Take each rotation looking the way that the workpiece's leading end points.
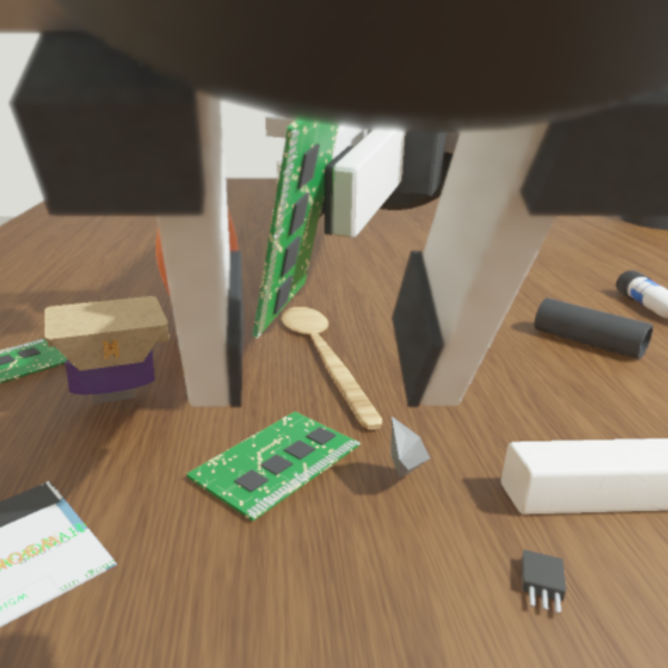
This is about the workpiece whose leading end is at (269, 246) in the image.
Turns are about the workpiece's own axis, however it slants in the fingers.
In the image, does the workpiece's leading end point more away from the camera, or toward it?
toward

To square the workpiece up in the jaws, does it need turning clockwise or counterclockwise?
clockwise

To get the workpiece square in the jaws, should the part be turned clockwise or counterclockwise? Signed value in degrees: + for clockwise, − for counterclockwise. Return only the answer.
13
